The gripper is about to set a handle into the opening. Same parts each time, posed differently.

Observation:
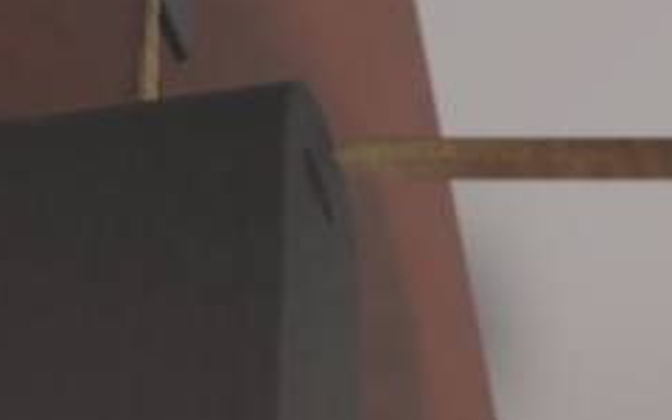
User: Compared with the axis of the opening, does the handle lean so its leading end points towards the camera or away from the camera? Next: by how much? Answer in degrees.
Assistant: Away, 8 deg

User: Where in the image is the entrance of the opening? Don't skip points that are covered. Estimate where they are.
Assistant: (317, 184)

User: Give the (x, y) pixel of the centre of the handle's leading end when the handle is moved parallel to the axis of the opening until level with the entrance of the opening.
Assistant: (316, 162)

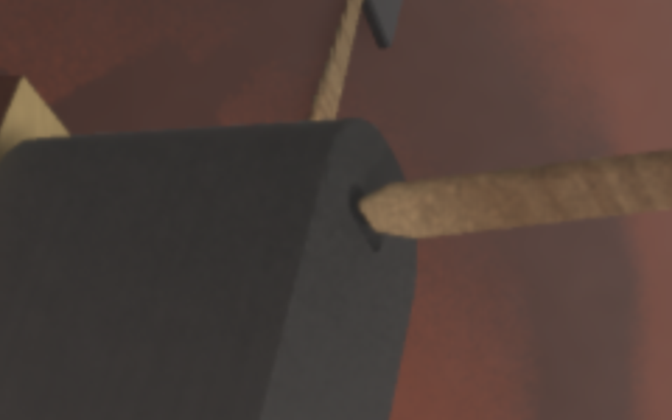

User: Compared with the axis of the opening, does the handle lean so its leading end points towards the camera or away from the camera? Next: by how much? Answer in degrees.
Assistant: Away, 4 deg

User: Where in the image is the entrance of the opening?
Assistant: (365, 218)

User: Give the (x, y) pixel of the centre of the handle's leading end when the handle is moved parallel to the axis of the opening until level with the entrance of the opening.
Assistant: (366, 215)

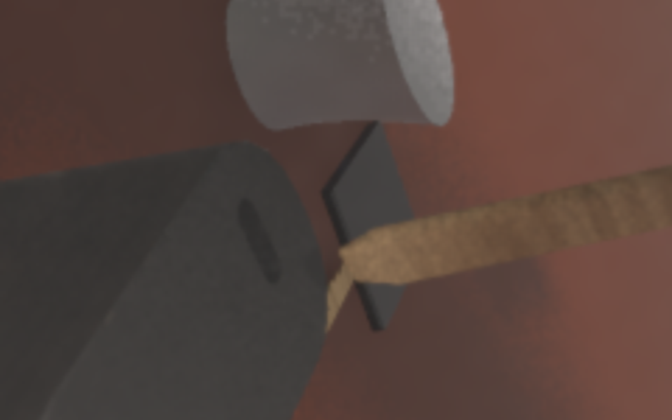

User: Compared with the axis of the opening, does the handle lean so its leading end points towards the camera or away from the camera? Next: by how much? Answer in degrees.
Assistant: Towards, 5 deg

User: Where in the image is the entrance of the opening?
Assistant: (259, 242)

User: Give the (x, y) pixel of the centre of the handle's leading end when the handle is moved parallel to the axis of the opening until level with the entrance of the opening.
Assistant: (276, 276)
